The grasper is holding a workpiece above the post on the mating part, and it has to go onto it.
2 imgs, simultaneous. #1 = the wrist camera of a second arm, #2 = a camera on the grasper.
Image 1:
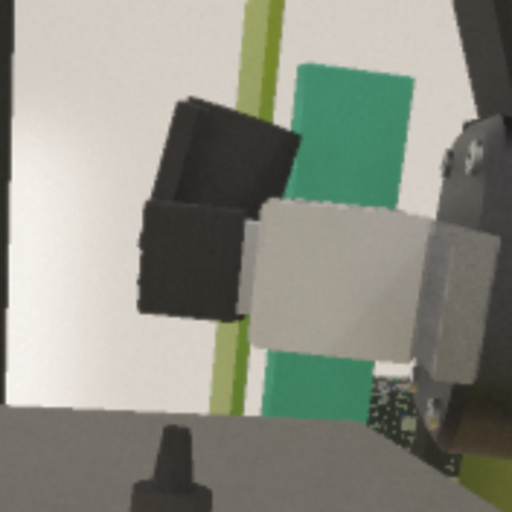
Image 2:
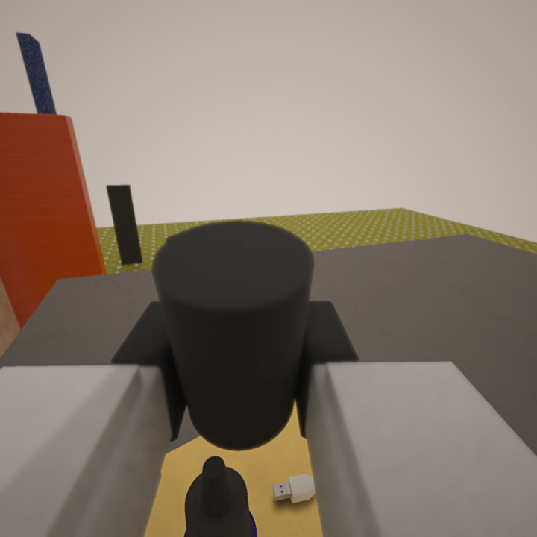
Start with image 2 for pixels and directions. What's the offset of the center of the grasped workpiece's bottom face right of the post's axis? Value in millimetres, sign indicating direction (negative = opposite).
+6.4
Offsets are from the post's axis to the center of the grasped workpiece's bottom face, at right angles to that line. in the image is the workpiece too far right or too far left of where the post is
too far right
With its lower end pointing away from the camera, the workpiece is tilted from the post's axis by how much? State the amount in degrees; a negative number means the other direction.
+12.1
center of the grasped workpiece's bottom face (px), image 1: (190, 302)
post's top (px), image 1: (177, 428)
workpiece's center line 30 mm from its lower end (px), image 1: (244, 120)
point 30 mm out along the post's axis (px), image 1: (191, 247)
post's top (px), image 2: (213, 466)
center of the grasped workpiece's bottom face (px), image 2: (242, 394)
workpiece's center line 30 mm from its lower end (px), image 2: (235, 259)
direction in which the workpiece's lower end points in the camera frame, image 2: [-0.02, 0.82, 0.58]
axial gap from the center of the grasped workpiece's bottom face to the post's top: 20.6 mm
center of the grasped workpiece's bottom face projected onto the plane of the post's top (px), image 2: (244, 466)
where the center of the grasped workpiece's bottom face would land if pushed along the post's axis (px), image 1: (181, 420)
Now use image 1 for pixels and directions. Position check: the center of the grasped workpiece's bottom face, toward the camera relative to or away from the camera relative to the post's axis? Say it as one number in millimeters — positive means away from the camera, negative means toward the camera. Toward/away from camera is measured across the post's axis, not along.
+6.4
